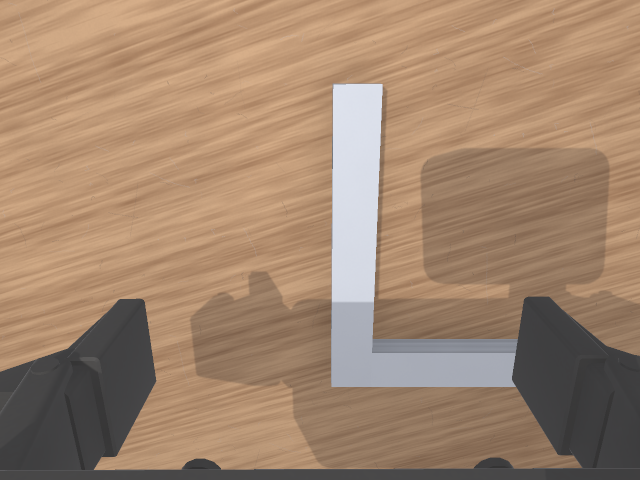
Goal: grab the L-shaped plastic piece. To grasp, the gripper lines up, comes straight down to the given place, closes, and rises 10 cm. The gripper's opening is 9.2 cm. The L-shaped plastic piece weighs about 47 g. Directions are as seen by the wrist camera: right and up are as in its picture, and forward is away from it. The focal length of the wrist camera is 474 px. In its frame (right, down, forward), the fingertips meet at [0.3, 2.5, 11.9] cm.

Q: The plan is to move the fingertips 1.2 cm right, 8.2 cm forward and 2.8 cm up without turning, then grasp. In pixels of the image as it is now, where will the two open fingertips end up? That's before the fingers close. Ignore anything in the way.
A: [248, 234] and [465, 232]

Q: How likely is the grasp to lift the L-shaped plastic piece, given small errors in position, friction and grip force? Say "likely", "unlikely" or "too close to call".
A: likely
